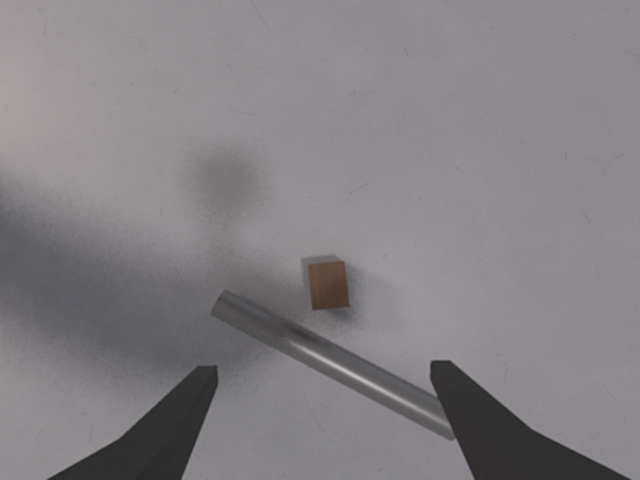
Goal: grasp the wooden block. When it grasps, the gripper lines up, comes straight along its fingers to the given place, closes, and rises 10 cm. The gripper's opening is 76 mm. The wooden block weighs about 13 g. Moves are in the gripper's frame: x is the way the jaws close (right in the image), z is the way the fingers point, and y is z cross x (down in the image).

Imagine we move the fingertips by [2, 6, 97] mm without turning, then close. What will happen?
The fingers miss it, and close on air.

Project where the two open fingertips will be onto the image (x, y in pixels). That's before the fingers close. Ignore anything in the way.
[265, 291] and [385, 288]

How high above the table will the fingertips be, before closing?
37 mm
